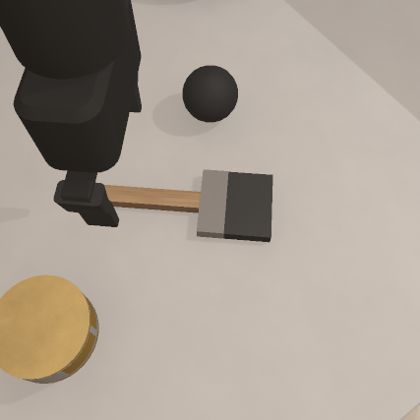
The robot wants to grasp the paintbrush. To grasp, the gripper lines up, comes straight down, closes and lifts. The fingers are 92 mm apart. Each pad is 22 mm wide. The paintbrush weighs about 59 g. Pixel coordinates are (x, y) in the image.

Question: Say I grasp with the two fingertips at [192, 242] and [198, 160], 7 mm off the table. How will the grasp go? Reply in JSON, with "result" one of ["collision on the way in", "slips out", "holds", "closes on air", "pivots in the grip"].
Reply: {"result": "holds"}
